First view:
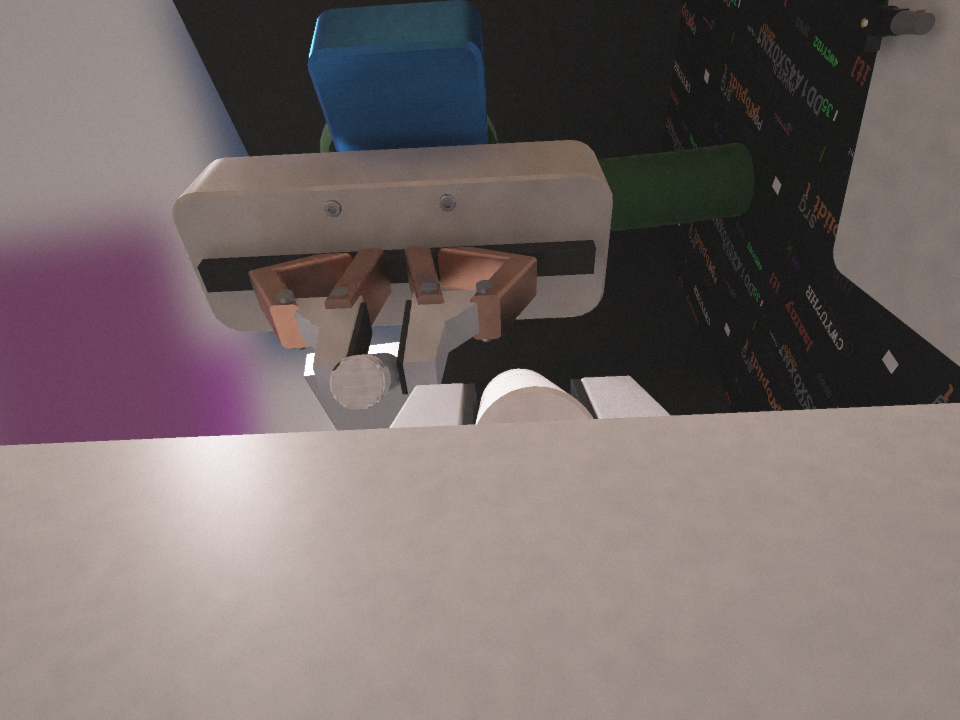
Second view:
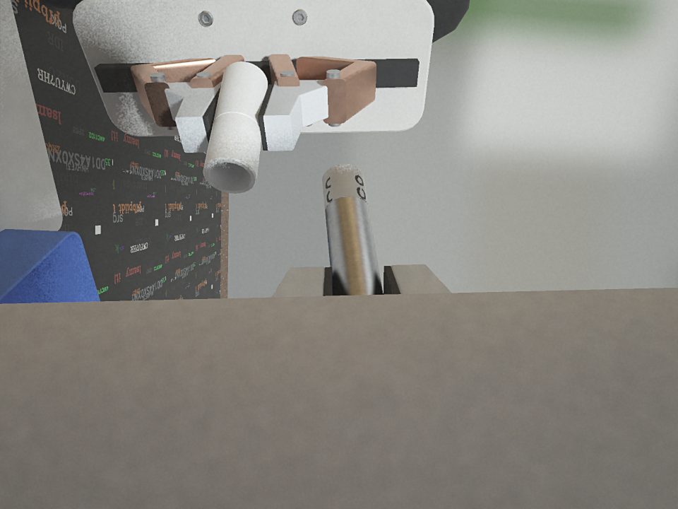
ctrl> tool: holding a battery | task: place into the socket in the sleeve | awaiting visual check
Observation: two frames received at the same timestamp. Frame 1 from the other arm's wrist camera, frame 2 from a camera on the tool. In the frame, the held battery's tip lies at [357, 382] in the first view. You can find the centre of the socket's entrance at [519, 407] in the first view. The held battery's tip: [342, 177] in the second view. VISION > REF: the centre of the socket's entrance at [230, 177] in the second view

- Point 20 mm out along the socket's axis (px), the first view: [515, 397]
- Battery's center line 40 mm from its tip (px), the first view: [382, 373]
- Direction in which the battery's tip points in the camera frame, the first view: [0.06, 0.03, -1.00]
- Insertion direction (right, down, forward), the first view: [-0.01, 0.03, -1.00]
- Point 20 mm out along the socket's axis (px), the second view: [220, 238]
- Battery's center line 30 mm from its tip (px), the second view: [356, 282]
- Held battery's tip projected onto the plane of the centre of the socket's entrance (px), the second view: [342, 160]
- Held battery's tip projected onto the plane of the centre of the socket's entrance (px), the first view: [349, 385]

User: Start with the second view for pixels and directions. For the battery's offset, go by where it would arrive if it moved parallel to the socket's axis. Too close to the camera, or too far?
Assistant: Too close.

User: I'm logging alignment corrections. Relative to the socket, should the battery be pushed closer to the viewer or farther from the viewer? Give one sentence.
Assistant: It should be pushed farther from the viewer.

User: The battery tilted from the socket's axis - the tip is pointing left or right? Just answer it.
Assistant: Left

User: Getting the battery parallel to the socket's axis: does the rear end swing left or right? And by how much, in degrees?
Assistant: Left, 4 degrees

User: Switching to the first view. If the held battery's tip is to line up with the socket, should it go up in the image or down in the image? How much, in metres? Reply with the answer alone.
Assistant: Down, 0.0040 m

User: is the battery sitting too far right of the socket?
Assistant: no
